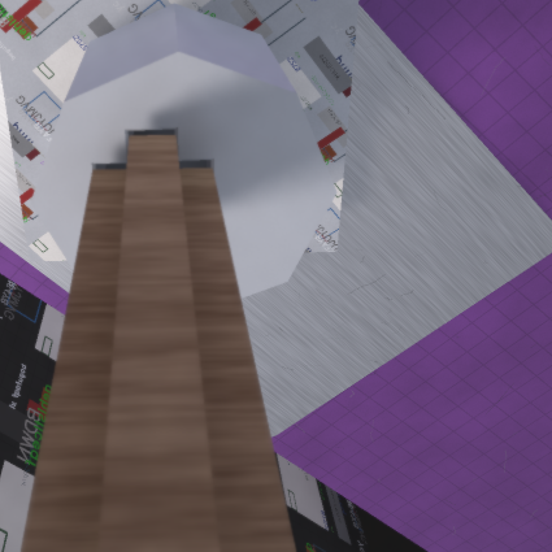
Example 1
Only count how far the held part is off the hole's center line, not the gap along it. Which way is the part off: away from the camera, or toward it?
toward
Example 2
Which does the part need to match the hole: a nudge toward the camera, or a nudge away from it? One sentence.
It needs a nudge away from the camera.
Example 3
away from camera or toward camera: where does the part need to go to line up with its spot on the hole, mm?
away from camera, 3.2 mm
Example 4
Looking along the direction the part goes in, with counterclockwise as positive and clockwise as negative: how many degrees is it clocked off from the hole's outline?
-2°
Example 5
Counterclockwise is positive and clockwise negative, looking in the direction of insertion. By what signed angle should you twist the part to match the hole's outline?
+2°
